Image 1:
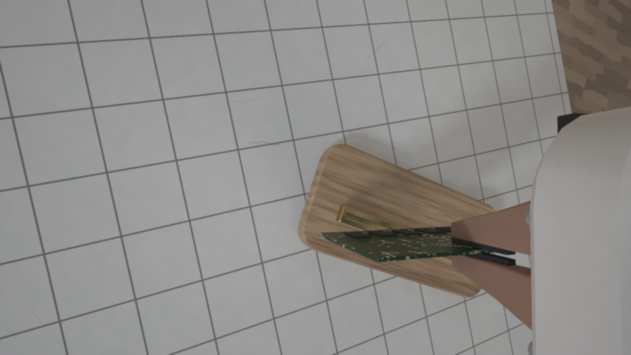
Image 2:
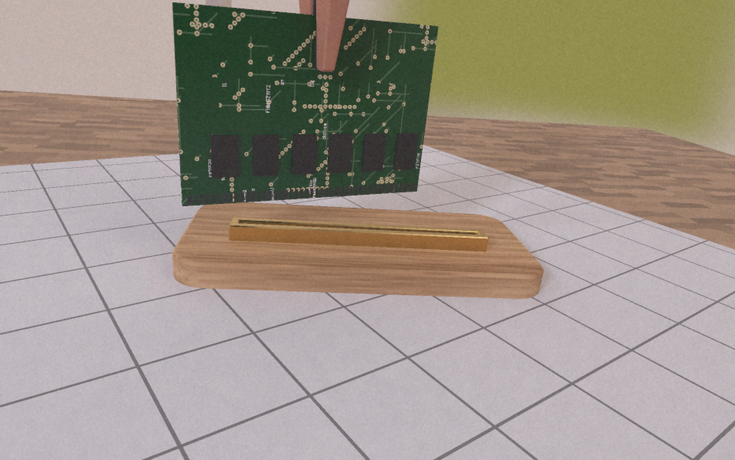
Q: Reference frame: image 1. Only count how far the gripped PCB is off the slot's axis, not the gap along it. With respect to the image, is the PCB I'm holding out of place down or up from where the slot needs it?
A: up

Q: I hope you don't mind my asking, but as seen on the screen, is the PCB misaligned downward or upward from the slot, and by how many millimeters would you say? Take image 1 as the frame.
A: Upward, 2.6 mm

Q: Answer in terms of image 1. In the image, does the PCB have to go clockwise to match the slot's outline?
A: Yes.

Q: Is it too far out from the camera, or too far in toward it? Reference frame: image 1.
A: Too far in toward the camera, 20.3 mm.
